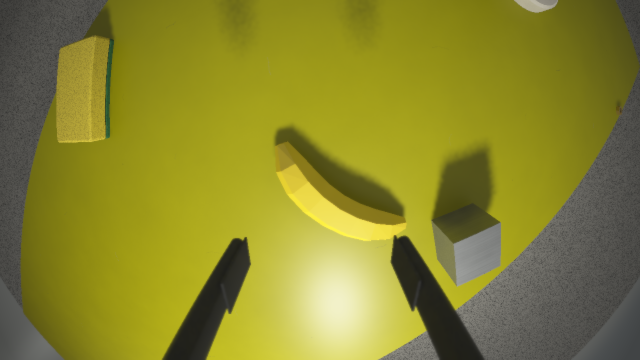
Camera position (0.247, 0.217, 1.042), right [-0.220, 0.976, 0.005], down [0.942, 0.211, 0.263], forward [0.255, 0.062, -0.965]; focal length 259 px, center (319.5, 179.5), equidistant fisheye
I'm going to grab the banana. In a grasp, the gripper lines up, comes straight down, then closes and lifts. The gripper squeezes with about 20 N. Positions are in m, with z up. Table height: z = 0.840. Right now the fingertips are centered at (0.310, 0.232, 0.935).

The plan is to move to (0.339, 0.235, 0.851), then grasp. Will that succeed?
No

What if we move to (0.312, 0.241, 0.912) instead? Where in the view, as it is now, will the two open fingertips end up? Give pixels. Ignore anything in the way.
(273, 236) and (395, 233)

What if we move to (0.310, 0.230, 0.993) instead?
(200, 339) and (427, 339)

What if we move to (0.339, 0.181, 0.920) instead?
(173, 255) and (281, 262)

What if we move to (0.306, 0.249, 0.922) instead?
(286, 239) and (415, 235)
